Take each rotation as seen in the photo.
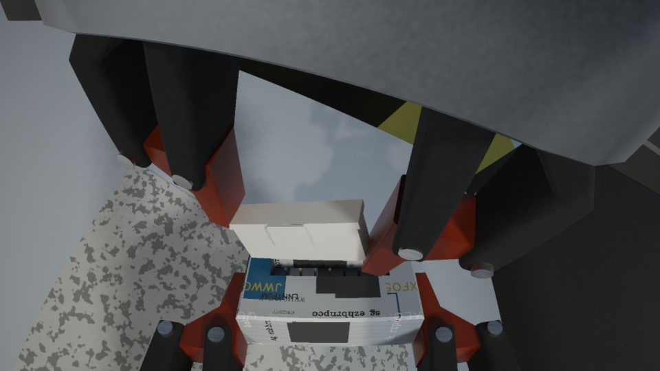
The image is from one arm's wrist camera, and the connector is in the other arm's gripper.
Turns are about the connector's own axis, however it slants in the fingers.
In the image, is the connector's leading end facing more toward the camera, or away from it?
away
